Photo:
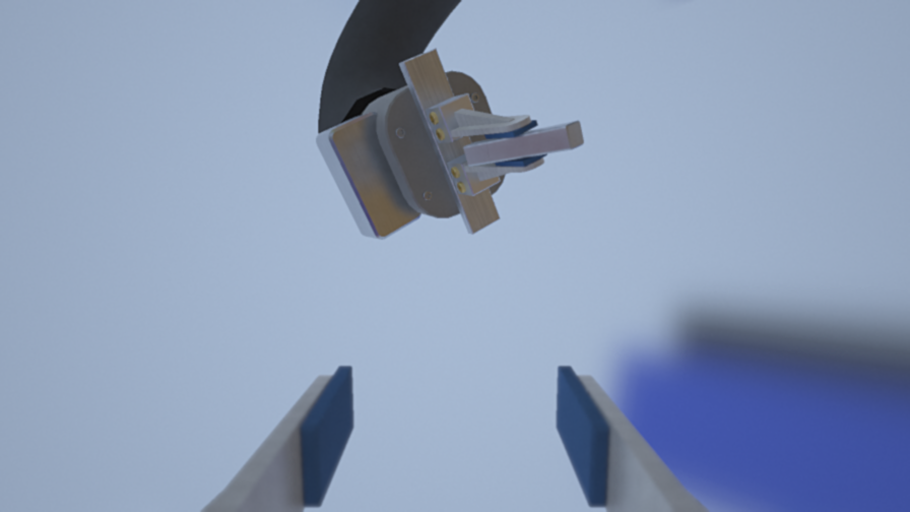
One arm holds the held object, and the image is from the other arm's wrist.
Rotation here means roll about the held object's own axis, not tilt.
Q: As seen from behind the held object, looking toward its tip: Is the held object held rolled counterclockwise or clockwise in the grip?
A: Counterclockwise
